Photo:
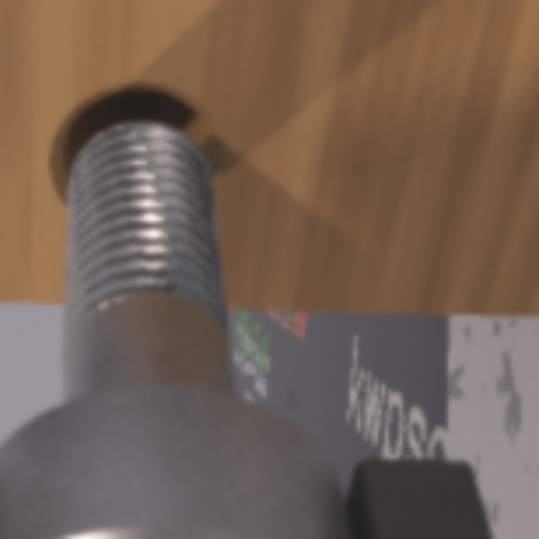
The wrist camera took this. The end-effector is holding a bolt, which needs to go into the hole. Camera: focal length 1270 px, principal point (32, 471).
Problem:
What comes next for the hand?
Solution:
It's lined up and straight, so guide it straight in.
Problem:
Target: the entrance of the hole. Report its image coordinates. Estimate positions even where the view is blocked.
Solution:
(137, 163)
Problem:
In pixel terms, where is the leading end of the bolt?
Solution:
(139, 182)
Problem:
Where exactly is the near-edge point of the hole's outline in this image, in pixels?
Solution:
(134, 95)
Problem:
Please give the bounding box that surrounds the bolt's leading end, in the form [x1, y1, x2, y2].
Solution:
[74, 123, 205, 237]
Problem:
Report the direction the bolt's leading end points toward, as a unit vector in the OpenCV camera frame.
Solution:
[0.04, -0.70, 0.71]
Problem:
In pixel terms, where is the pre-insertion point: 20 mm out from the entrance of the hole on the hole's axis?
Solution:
(141, 268)
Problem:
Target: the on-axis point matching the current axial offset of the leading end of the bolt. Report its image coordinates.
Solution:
(138, 183)
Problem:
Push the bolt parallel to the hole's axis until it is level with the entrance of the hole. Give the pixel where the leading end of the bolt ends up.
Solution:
(138, 163)
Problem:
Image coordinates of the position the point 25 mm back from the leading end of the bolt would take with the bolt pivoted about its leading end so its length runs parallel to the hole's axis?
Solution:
(145, 323)
